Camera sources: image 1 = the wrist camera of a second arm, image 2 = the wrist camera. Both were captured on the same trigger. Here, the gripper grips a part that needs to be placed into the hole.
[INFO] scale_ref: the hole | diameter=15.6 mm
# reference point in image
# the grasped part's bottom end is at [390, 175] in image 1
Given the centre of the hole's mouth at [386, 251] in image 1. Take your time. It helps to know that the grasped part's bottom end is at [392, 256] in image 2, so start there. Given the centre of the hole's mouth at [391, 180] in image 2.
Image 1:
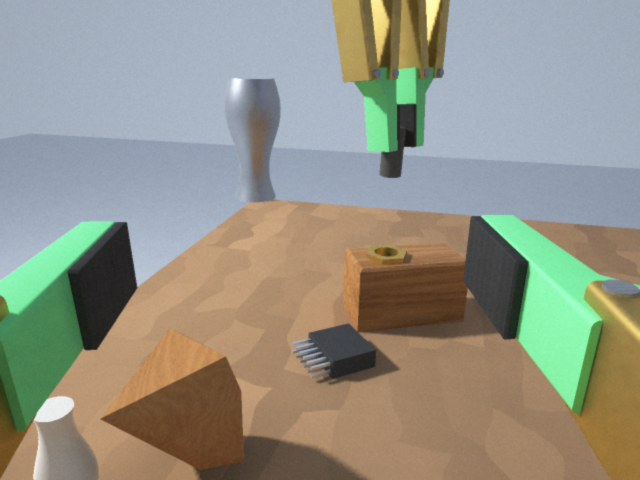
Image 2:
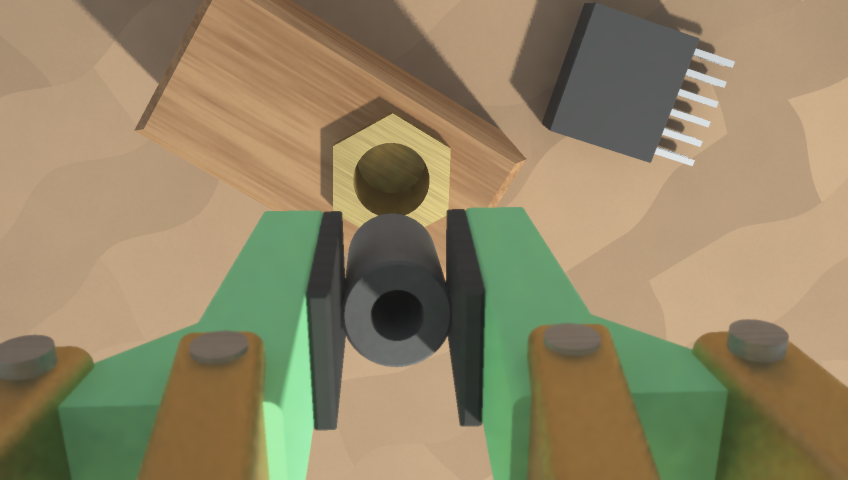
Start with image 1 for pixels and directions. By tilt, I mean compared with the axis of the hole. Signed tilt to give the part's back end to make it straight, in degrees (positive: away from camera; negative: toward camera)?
+2.6°
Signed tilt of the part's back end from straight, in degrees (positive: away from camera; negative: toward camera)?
-2.6°
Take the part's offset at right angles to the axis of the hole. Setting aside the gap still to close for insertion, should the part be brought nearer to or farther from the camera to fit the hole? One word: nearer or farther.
nearer
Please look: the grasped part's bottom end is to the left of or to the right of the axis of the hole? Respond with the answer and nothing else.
Left
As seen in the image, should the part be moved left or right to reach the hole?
Right
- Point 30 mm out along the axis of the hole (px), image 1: [389, 206]
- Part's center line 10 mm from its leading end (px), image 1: [391, 158]
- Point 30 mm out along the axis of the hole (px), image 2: [391, 216]
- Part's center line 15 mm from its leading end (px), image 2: [394, 283]
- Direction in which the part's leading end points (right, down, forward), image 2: [-0.06, -0.23, 0.97]
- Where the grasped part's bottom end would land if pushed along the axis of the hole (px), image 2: [391, 187]
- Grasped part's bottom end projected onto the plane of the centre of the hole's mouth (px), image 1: [385, 251]
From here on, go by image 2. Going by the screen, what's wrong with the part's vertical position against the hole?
It's low
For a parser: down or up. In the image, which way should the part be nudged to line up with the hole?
up
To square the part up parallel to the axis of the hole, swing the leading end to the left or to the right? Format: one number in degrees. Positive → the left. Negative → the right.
-1.2
